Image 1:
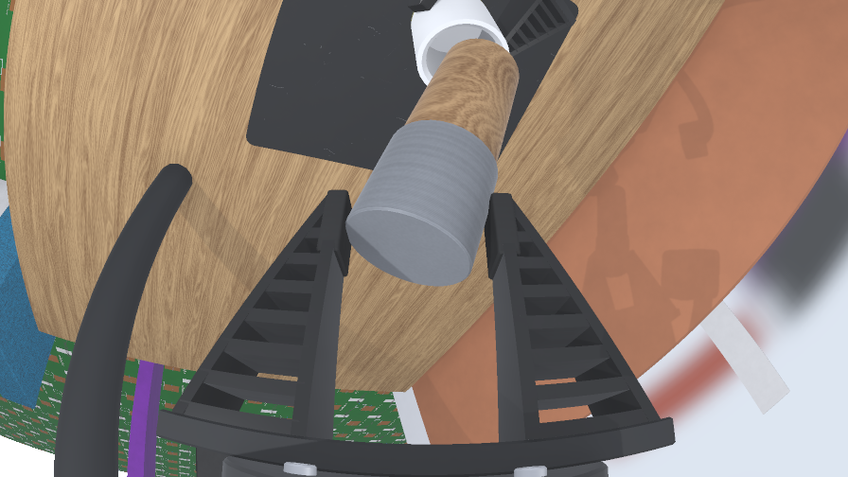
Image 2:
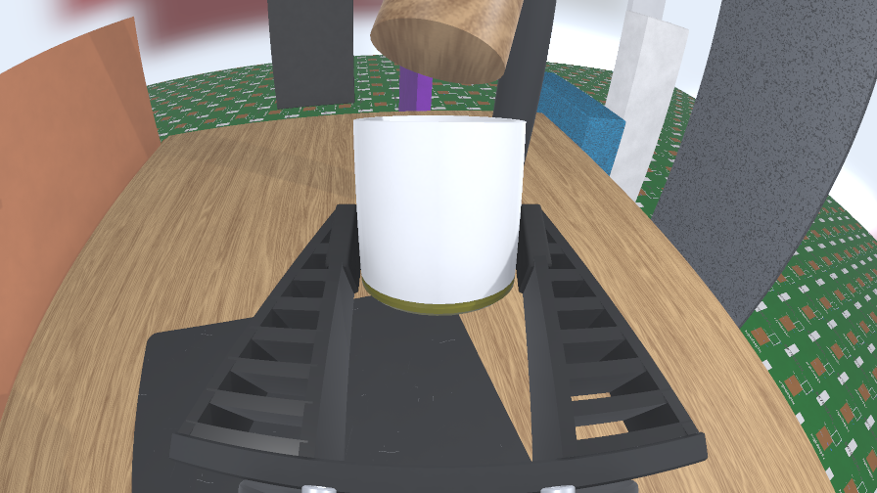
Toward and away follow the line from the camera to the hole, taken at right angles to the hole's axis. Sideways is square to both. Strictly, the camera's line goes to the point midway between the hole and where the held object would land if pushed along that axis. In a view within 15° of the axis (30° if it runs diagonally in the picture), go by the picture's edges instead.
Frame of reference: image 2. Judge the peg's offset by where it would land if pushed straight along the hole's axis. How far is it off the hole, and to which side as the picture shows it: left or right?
0.8 mm to the left

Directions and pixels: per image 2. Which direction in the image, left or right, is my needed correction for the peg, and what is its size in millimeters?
Right, 0.8 mm

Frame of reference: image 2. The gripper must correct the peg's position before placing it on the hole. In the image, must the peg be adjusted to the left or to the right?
To the right

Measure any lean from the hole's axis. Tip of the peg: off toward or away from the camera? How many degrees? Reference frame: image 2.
Toward, 18°

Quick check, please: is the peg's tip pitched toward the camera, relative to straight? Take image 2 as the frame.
Yes

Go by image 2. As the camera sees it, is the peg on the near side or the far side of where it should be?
the near side

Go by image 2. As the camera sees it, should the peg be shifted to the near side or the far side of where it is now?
the far side

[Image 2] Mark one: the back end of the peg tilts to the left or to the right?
right
